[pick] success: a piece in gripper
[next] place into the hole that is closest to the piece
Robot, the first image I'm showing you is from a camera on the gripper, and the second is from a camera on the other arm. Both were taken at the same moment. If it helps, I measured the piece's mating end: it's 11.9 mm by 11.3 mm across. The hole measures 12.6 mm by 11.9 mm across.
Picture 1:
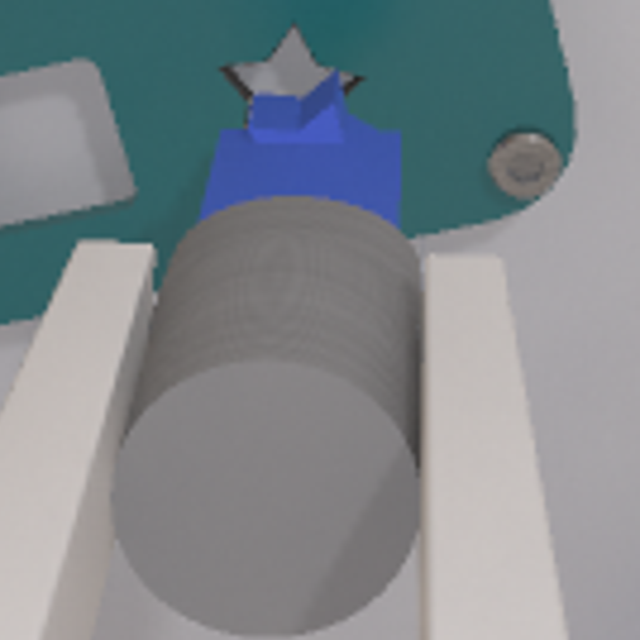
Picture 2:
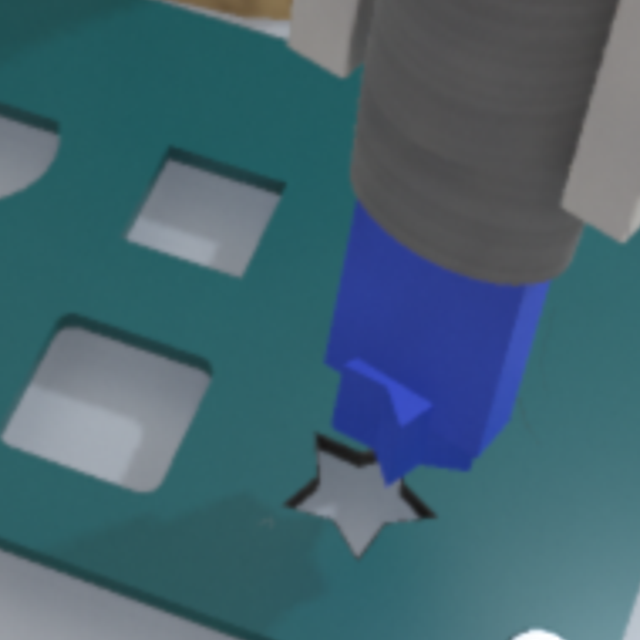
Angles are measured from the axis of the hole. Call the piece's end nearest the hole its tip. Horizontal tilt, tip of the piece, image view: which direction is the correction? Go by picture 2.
Right
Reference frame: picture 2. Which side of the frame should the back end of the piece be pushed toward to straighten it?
Left
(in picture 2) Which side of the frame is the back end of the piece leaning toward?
Right
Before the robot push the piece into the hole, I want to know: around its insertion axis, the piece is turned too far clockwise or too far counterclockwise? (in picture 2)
Too far clockwise
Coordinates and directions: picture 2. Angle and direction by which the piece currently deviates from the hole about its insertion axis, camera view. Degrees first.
15° clockwise
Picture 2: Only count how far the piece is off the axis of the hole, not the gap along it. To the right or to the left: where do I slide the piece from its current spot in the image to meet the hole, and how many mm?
To the left, 3.1 mm
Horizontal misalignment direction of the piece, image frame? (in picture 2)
right
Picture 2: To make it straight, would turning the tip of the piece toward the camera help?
No
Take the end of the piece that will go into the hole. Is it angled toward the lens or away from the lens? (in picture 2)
Toward the lens
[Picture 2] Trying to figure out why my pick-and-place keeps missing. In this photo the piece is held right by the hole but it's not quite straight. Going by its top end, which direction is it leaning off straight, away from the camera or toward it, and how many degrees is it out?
Away from the camera, 4°
